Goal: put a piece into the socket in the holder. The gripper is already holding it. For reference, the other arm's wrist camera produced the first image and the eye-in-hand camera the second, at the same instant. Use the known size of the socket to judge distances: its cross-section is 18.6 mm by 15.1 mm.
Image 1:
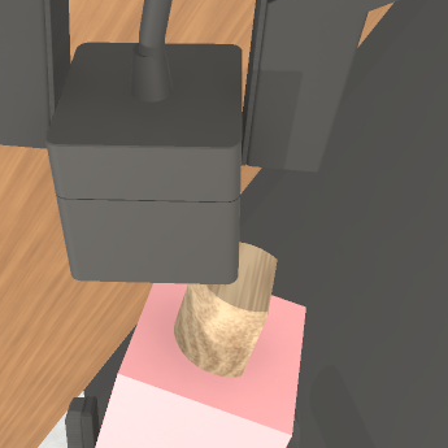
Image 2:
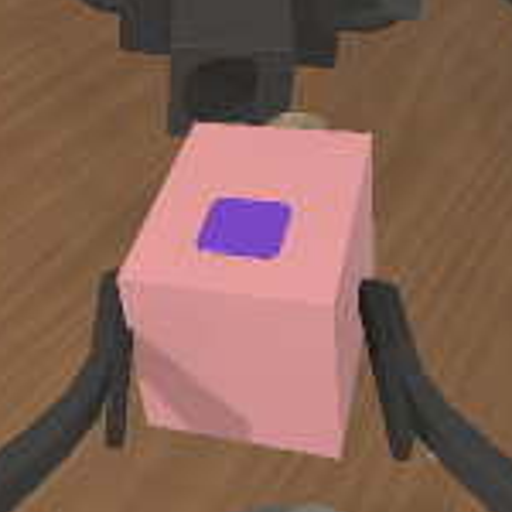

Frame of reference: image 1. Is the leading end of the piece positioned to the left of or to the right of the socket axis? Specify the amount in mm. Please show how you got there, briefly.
Tip at (246, 274), socket at (160, 223)
Gap along the axis ≈ 12.1 mm
Pushed straight in, it lands at (247, 220)
Its miss has a component of 87.0 px to the right
Scale that way ≈ 6.79 px/mm
Offset = 87.0 / 6.79 = 12.8 mm
So: 12.8 mm right
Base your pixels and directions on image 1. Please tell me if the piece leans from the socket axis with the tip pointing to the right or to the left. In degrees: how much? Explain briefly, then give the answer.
Tip at (246, 274)
30 mm back along its center line: (197, 395)
If it were straight, that would be at (242, 383)
The difference has a component of 45.2 px to the left
At about 5.51 px/mm, that's 45.2 / 5.51 = 8.2 mm
Its tail end leans asin(8.2 / 30) = 16° that way, so its tip points to the right
So: 16° right
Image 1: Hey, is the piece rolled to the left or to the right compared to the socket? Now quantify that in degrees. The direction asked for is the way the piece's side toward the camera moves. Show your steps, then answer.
Across its tip, its midline runs from (209, 262) to (282, 287)
Matched to the socket, that would run from (208, 266) to (282, 283)
So it's rolled about 10° to the left
So: 10° left
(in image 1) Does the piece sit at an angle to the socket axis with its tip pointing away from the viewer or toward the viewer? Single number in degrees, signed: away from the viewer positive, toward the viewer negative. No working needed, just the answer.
6
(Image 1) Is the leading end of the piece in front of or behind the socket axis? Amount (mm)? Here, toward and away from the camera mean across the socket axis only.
0.4 mm behind
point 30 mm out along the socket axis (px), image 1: (169, 346)
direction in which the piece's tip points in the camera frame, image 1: [0.26, -0.82, -0.51]
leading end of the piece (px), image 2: (302, 148)
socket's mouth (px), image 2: (229, 96)
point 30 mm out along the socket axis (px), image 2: (232, 219)
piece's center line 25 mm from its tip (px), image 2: (272, 241)
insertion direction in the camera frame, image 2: [0.04, -0.67, 0.74]
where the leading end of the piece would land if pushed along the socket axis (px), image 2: (297, 103)
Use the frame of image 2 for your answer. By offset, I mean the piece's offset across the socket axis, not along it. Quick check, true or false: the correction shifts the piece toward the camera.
True
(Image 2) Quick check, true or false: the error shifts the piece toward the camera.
False
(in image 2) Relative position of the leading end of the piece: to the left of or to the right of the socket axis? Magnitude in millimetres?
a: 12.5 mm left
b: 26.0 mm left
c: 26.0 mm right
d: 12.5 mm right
d
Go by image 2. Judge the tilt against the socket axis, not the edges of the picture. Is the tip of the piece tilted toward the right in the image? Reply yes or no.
yes
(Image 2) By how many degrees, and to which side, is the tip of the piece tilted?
14° to the right
